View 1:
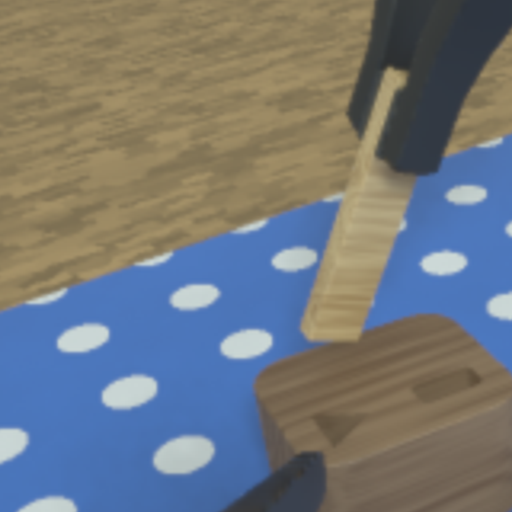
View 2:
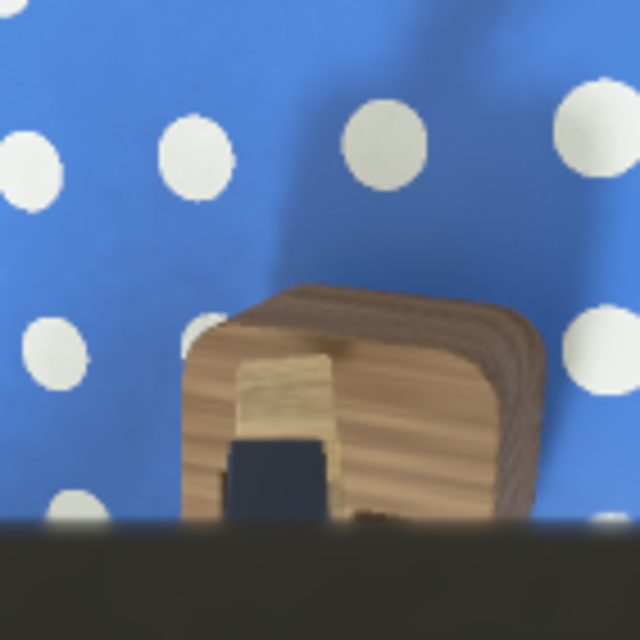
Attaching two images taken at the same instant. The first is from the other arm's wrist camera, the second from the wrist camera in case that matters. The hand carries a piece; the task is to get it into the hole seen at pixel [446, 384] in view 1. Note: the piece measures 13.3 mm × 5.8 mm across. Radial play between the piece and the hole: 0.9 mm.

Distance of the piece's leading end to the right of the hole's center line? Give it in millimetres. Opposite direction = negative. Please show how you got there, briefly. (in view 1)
Leading end at (329,334), hole at (446,384)
Gap along the axis ≈ 5.6 mm
Pushed straight in, it lands at (332,354)
Its miss has a component of 110.1 px to the left
Scale that way ≈ 4.44 px/mm
Offset = 110.1 / 4.44 = 24.8 mm
So: -24.8

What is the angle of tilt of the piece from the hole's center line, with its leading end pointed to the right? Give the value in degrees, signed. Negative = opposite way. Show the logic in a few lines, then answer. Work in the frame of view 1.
Leading end at (329,334)
30 mm back along its center line: (369,220)
If it were straight, that would be at (311,218)
The difference has a component of 56.8 px to the right
At about 4.68 px/mm, that's 56.8 / 4.68 = 12.1 mm
Its rear end leans asin(12.1 / 30) = 24° that way, so its leading end points to the left
So: -24

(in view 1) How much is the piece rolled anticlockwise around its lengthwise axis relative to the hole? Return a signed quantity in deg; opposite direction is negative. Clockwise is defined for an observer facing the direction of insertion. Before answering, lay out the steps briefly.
Across its leading end, its midline runs from (303,335) to (353,334)
Matched to the hole, that would run from (302,333) to (354,335)
So it's rolled about 5° anticlockwise
So: 5

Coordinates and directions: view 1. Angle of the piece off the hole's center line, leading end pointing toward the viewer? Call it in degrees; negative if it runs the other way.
2

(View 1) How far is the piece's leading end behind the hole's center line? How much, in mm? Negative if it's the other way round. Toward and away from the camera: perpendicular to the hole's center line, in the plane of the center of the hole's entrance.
17.4

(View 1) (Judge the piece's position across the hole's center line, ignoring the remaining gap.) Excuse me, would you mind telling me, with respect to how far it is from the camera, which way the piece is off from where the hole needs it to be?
Too far from the camera
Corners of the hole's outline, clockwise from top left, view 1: (408,387), (468,365), (485,381), (424,405)
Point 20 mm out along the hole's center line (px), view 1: (440,308)
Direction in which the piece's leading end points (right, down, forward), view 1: [-0.37, 0.84, 0.41]
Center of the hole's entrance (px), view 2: (396,539)
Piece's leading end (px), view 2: (286,375)
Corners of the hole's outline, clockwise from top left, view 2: (351,507), (447,525), (443,572), (348,553)
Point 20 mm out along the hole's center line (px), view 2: (352,591)
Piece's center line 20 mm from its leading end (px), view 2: (287,433)
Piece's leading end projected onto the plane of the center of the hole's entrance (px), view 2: (300,366)

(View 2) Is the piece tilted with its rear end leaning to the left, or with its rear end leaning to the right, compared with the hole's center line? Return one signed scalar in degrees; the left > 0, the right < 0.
-23

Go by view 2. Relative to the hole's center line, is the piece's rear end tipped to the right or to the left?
Right
